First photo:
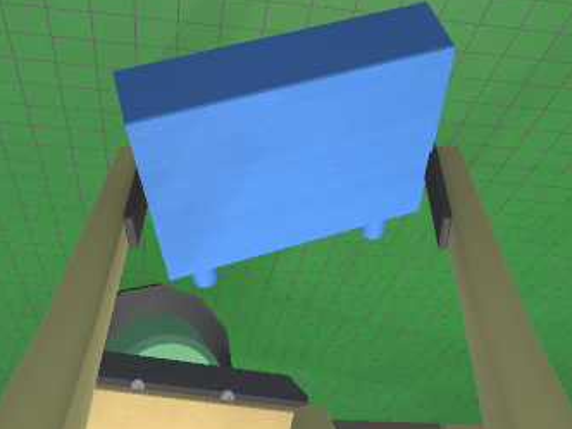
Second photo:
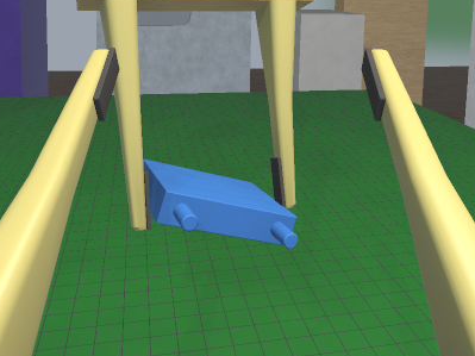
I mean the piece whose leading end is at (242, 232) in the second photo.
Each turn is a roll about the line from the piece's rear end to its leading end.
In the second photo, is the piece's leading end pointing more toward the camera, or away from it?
Toward

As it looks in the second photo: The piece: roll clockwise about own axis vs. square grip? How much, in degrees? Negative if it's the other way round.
18

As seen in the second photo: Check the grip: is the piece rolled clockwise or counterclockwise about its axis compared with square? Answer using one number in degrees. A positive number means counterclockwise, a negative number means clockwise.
-18

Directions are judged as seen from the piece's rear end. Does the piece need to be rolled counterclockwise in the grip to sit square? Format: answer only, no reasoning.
No
